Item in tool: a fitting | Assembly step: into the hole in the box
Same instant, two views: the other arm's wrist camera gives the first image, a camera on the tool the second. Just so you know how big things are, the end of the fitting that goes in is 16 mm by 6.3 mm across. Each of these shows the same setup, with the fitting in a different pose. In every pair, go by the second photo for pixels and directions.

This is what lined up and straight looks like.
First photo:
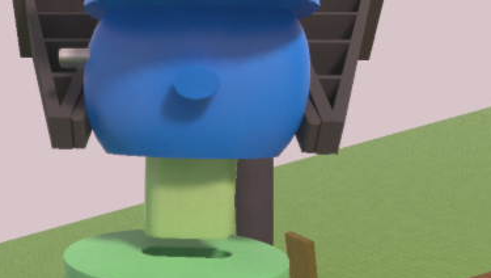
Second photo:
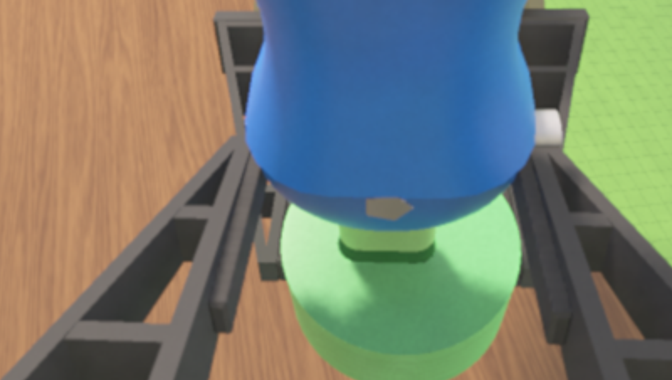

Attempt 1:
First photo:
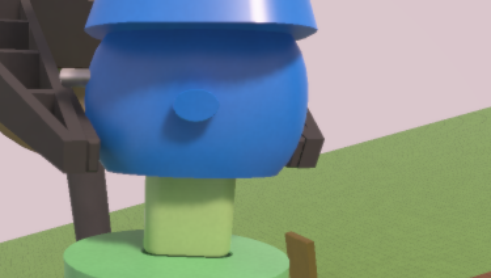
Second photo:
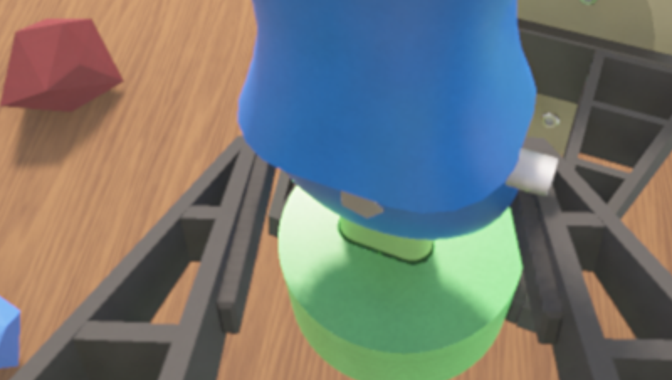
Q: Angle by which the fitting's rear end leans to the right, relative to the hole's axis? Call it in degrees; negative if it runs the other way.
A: 0

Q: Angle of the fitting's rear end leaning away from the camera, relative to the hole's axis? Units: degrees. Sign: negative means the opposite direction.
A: 0
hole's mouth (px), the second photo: (385, 235)
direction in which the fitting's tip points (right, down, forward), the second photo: [0.07, 0.59, 0.80]
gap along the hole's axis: 0 mm

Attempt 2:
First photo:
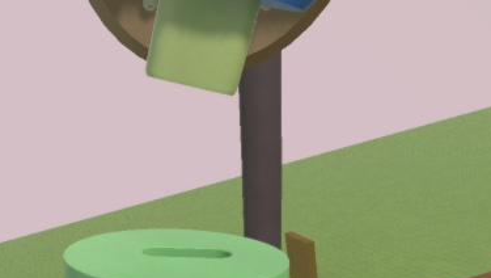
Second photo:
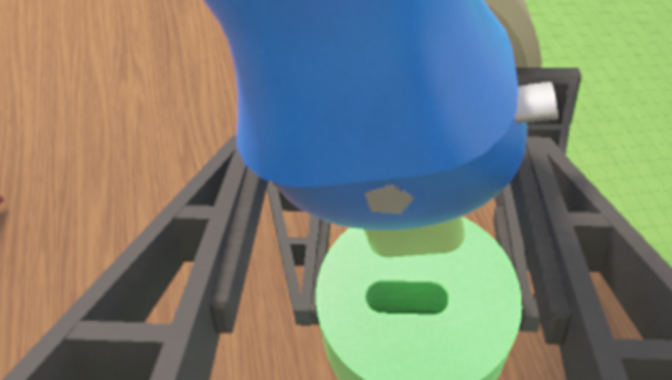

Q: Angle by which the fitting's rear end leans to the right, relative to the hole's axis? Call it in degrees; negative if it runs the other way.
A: -12

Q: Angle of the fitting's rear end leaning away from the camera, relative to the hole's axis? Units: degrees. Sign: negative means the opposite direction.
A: 4
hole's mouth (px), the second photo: (407, 297)
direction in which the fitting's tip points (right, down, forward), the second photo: [0.25, 0.64, 0.72]
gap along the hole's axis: 28 mm
